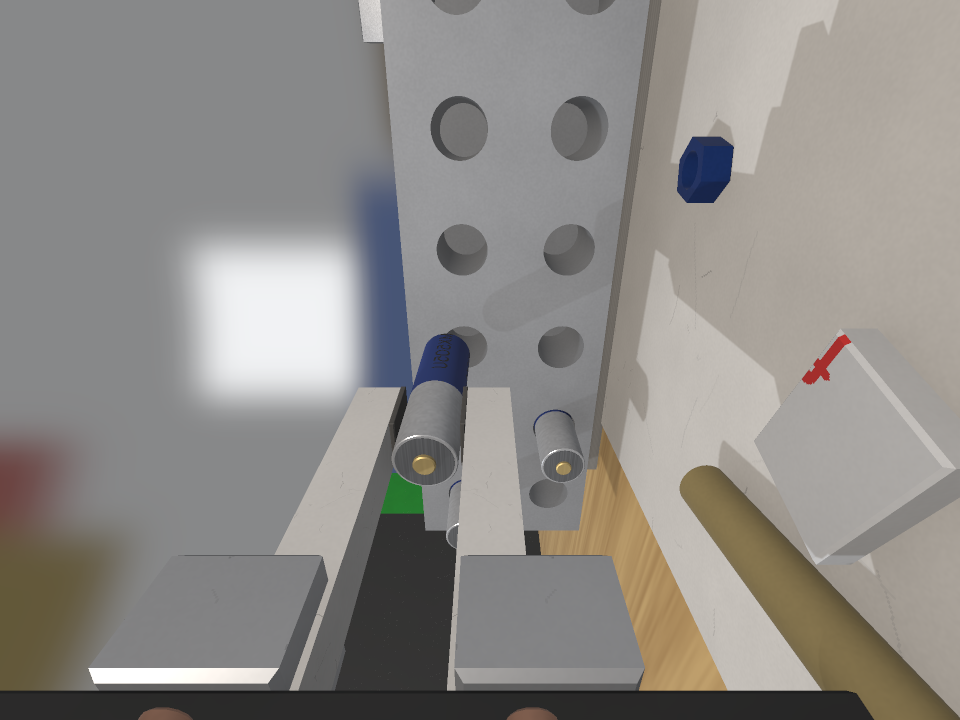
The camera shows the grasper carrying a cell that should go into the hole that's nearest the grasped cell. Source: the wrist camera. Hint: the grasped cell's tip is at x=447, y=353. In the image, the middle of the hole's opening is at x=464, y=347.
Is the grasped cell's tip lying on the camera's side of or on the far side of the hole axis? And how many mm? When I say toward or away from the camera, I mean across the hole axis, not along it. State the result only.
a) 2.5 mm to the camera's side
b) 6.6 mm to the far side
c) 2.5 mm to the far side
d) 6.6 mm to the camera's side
a
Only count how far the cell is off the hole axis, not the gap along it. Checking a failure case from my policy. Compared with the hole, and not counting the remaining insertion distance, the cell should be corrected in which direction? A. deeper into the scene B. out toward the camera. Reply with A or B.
A
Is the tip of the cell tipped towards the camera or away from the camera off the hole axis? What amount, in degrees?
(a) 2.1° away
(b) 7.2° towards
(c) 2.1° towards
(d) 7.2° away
c
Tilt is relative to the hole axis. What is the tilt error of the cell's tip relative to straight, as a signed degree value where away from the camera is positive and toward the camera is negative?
-2.1°
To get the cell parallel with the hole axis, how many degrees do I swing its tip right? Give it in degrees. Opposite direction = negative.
-0.8
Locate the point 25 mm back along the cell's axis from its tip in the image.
x=438, y=398
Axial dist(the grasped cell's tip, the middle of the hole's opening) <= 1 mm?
No
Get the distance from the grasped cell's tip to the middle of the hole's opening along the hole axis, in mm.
11.7
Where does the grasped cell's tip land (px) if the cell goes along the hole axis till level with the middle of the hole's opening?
x=449, y=338
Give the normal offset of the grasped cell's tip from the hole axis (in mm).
5.8
